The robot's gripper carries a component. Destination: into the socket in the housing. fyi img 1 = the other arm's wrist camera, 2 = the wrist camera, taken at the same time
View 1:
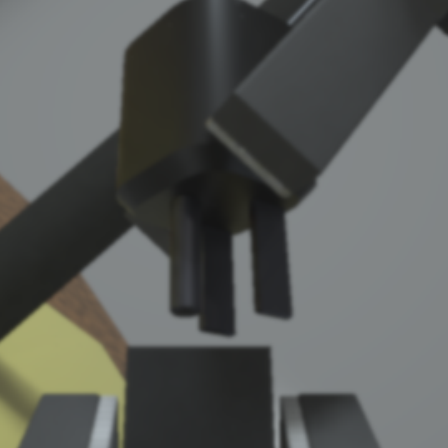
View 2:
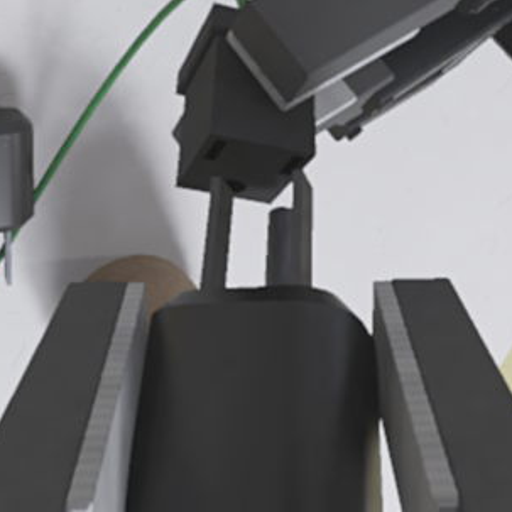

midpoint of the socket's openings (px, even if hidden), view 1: [198, 357]
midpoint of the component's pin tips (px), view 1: [217, 320]
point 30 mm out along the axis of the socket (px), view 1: [198, 171]
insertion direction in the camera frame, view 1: [0.00, 0.88, -0.48]
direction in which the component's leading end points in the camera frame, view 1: [0.01, 0.86, -0.51]
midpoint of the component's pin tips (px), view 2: [272, 195]
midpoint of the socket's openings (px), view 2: [242, 172]
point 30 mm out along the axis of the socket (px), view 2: [234, 375]
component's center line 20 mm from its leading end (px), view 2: [265, 329]
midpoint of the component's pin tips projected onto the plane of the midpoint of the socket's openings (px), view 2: [272, 169]
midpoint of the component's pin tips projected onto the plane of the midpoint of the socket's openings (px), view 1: [218, 352]
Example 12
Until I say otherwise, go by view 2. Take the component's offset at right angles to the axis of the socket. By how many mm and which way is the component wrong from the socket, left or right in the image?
4.8 mm right
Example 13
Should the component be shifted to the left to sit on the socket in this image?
Yes
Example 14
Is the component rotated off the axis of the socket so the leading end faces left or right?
right
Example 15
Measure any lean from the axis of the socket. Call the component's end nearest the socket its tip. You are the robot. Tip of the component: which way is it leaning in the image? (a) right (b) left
a
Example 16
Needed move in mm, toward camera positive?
-1.2 mm
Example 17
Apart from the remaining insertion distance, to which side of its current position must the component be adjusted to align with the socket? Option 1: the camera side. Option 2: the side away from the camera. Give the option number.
2
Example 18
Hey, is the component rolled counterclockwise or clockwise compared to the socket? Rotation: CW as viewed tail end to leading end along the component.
counterclockwise
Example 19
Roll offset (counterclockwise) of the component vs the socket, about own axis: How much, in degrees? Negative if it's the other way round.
+38
